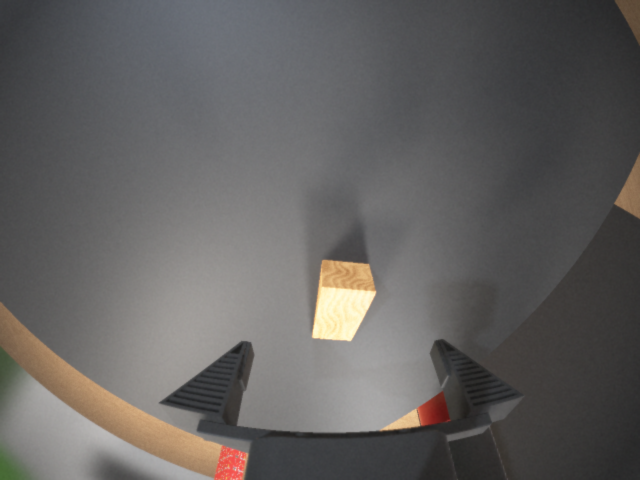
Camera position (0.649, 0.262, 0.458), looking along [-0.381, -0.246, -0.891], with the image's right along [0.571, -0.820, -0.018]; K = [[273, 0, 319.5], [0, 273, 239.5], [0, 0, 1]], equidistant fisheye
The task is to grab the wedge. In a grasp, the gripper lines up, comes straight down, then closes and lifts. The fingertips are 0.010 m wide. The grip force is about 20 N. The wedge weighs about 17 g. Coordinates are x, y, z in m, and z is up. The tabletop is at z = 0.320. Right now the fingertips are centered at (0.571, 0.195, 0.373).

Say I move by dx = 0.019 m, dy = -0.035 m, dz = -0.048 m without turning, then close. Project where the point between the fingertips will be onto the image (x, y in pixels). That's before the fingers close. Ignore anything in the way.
(400, 295)

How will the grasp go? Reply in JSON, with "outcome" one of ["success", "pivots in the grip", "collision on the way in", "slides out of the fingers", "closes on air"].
{"outcome": "collision on the way in"}

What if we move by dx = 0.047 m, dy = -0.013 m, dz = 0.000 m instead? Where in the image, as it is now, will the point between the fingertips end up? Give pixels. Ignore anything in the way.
(436, 299)

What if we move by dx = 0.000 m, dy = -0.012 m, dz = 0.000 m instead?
(363, 359)

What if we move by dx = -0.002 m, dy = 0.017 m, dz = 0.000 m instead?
(313, 340)

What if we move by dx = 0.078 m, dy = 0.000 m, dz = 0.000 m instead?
(469, 229)

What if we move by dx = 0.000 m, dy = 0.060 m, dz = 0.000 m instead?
(229, 292)

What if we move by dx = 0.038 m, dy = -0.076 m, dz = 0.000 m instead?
(487, 352)

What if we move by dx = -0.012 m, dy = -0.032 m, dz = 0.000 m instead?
(376, 381)
